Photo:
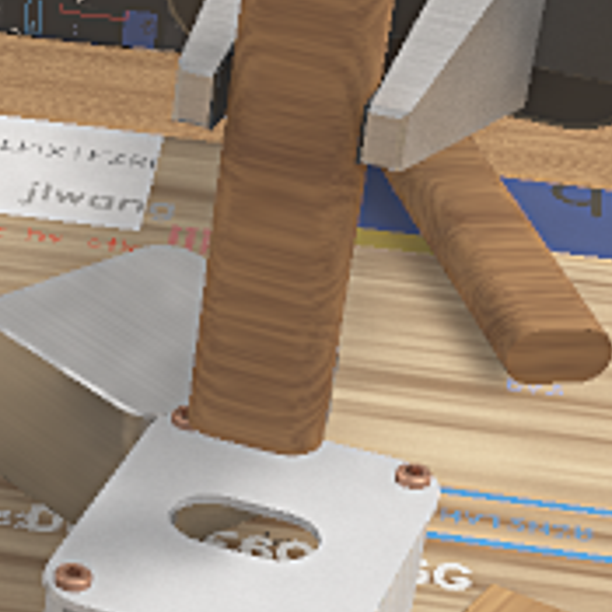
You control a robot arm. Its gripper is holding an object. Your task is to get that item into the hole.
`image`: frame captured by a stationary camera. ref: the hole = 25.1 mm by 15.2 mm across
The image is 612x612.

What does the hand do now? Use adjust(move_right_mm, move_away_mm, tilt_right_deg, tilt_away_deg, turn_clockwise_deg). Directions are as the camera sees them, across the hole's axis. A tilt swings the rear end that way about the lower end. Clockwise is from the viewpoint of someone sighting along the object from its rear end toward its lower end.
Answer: adjust(0.7, 0.9, 0, 0, 0)
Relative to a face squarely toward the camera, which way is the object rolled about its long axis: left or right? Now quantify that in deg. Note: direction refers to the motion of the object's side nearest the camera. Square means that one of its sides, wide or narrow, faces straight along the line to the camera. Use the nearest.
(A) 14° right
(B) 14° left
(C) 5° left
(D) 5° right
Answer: B
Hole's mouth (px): (244, 527)
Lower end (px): (254, 428)
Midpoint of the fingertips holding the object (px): (286, 118)
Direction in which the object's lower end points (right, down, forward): [-0.04, 0.80, 0.60]
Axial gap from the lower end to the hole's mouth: 19 mm
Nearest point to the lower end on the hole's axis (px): (259, 426)
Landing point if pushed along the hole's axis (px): (240, 529)
